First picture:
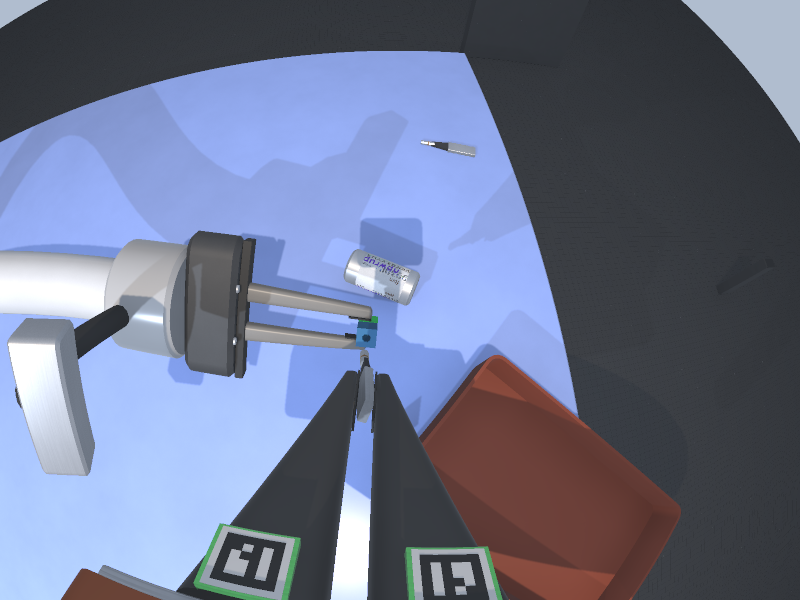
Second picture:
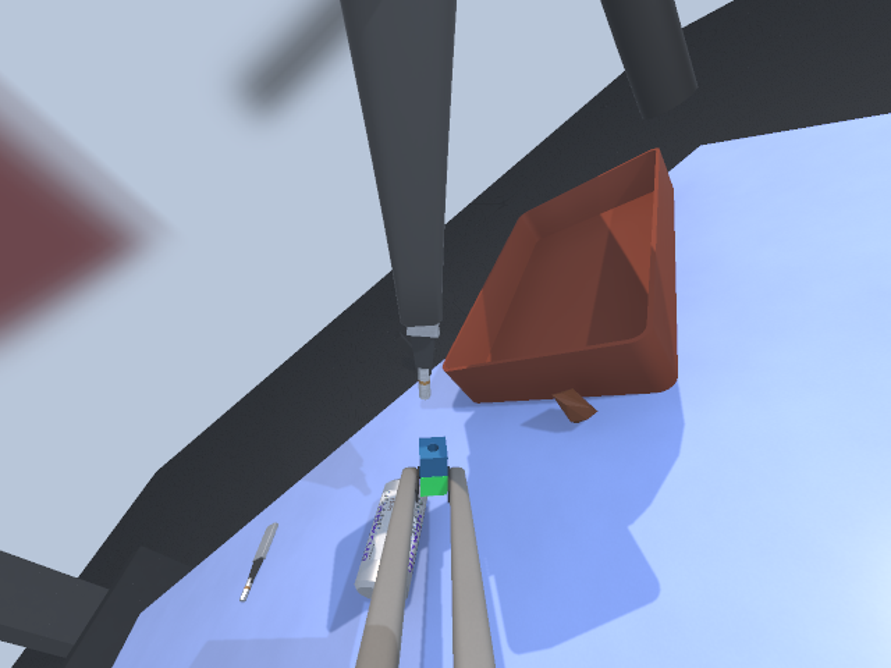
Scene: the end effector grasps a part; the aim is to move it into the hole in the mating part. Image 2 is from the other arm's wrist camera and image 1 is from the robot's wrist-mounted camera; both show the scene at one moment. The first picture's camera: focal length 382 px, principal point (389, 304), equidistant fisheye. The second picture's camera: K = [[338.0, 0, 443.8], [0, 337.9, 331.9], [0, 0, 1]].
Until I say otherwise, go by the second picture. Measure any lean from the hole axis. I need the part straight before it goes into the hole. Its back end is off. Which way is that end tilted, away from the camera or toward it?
Away from the camera.

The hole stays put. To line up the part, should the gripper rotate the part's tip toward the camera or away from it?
Rotate the tip 4° away from the camera.
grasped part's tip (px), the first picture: (364, 353)
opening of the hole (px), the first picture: (366, 338)
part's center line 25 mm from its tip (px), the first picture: (364, 375)
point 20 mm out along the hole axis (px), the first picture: (364, 352)
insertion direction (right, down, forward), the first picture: [-0.01, -0.30, 0.95]
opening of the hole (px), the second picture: (432, 447)
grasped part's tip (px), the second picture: (424, 396)
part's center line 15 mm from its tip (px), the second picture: (424, 363)
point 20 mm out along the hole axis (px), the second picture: (432, 411)
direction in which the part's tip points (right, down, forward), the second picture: [0.00, 0.91, 0.41]
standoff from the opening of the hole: 28.0 mm
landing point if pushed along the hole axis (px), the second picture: (425, 447)
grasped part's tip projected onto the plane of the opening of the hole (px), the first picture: (366, 333)

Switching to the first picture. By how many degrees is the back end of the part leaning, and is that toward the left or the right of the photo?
4°, toward the right.

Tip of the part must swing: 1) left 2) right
2
